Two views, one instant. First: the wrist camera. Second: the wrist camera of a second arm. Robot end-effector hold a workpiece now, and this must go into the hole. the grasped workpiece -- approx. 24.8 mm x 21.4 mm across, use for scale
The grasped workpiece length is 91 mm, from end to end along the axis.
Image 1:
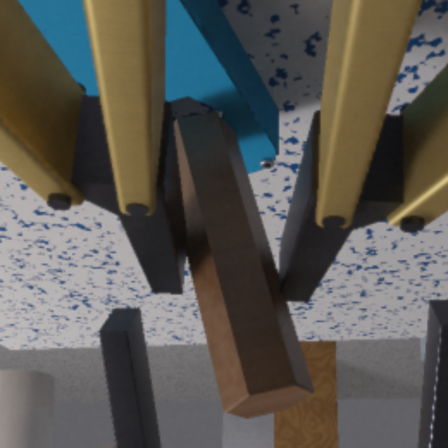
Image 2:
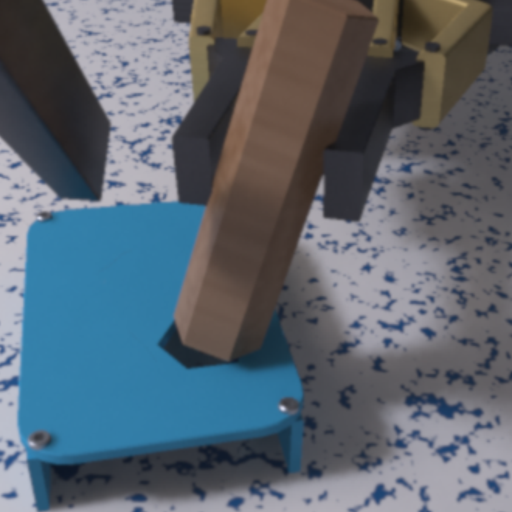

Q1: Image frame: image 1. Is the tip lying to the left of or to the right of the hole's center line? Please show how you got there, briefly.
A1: Tip at (197, 138), hole at (186, 123)
Gap along the axis ≈ 4.1 mm
Pushed straight in, it lands at (197, 127)
Its miss has a component of 11.4 px to the right
Scale that way ≈ 3.12 px/mm
Offset = 11.4 / 3.12 = 3.7 mm
Final answer: Right
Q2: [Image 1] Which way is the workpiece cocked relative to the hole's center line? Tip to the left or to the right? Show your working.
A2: Tip at (197, 138)
50 mm back along its center line: (233, 270)
If it were straight, that would be at (191, 284)
The difference has a component of 40.0 px to the right
At about 3.39 px/mm, that's 40.0 / 3.39 = 11.8 mm
Its back end leans asin(11.8 / 50) = 14° that way, so its tip points to the left
Final answer: Left
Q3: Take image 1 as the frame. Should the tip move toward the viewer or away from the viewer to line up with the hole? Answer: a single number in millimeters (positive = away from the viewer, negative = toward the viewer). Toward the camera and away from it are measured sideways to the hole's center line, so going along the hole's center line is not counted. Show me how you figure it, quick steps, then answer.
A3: Image 1: tip at (197, 138), hole at (186, 123)
Image 2: tip at (216, 333), hole at (206, 338)
Let g be the gap along the axis, d the offset away from image 1's camera, and s the offset to the right in image 1
s ≈ 3.7 mm
In image 1 it looks 4.4 mm out along the axis: 0.82 g + 0.57 d - 0.01 s = 4.4
In image 2 it looks 1.2 mm out along the axis: 0.78 g - 0.58 d - 0.23 s = 1.2
Solving: g = 4.1 mm, d = 1.9 mm
Final answer: -1.9
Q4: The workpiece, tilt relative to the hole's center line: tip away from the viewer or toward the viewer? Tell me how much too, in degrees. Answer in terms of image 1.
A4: Away, 9°
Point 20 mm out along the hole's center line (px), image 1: (184, 179)
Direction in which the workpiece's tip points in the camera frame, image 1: [-0.23, -0.89, 0.39]
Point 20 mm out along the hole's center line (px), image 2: (204, 278)
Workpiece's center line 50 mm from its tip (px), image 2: (271, 167)
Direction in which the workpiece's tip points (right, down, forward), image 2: [-0.32, 0.83, 0.46]
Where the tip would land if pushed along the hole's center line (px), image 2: (216, 345)
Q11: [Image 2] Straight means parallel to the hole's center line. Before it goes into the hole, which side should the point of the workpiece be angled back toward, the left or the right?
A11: It should be angled back toward the right.
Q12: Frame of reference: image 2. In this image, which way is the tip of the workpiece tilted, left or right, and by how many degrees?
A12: Left, 16 degrees
